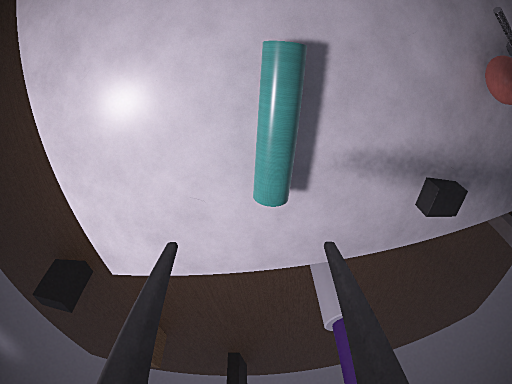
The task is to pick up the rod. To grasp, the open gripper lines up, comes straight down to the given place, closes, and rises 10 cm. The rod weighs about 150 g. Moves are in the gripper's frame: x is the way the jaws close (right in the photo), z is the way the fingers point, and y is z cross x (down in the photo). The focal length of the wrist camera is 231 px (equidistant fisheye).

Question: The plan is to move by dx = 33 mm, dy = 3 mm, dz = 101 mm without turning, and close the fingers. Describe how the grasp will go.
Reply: It slips out as the fingers close.
